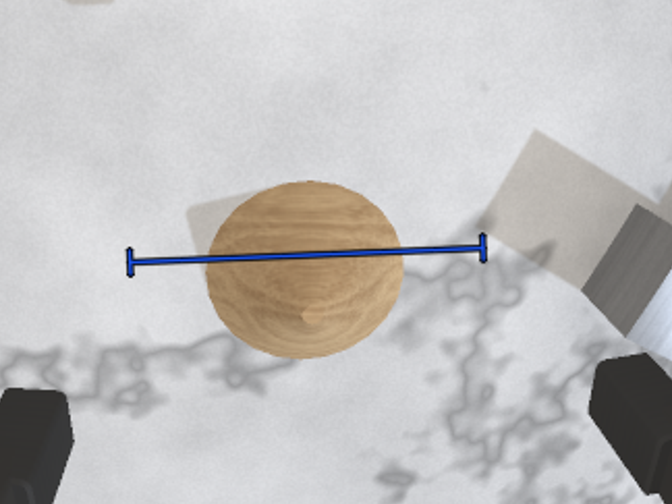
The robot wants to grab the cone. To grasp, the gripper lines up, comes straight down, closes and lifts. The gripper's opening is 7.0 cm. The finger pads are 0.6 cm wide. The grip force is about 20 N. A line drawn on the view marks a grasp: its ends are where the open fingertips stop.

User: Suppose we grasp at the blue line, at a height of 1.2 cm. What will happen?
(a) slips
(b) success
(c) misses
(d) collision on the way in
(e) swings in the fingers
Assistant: a
